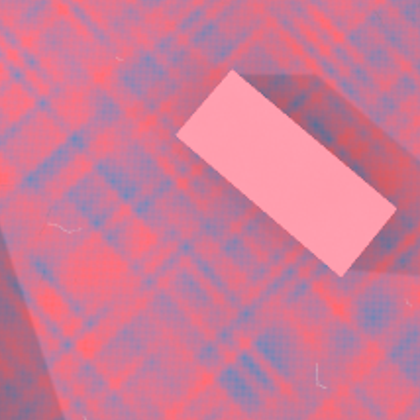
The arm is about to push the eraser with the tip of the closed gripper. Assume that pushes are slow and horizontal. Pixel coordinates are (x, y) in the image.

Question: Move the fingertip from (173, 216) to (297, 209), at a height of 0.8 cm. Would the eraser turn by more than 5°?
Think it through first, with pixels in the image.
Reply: In the image, it goes mostly right.
The center of mass is at (287, 171).
The push's line passes below the center of mass.
Pushing right, below the center of mass, turns it counterclockwise.
Answer: Yes.
